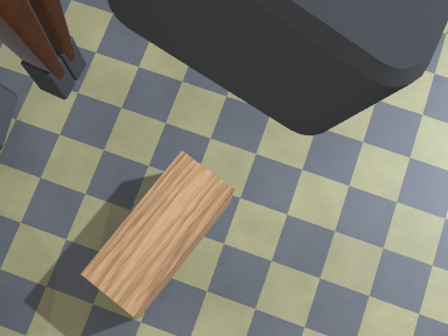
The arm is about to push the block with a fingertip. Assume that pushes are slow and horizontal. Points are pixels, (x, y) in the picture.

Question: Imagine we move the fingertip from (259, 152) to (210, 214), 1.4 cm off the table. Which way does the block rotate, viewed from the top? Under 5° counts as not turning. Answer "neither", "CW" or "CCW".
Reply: CW
